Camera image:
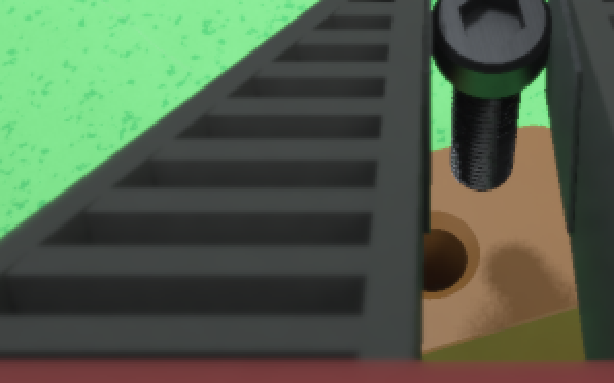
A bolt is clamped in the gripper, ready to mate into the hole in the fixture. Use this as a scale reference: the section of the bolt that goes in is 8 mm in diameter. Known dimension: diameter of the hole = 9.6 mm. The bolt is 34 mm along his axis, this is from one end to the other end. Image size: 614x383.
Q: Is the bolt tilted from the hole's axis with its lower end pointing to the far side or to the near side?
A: Far side

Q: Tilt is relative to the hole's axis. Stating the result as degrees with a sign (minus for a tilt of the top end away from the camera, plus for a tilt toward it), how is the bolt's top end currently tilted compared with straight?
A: +5°

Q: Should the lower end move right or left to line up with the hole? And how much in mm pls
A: 7 mm left

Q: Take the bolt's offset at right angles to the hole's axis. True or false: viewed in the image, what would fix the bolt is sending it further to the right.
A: False

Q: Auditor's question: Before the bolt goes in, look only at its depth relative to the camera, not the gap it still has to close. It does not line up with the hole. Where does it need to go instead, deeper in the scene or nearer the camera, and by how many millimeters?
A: Nearer the camera, 2 mm

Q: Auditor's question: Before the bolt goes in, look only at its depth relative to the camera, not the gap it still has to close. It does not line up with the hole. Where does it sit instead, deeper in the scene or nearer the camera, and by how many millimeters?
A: Deeper in the scene, 2 mm

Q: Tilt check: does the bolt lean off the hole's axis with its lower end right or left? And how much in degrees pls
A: 2° left

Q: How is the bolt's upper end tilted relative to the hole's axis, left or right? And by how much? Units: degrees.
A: 2° right

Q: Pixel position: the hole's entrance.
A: (431, 254)

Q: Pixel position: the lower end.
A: (481, 163)

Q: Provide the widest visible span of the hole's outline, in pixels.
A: 71

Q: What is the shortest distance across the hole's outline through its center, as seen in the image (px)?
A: 64

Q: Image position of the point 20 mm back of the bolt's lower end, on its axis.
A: (487, 85)

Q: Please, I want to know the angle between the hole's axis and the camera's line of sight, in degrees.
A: 26

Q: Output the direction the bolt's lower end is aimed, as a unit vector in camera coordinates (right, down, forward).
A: [0.00, 0.52, 0.86]

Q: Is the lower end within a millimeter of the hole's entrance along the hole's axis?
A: No

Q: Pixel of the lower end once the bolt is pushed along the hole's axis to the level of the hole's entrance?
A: (484, 235)
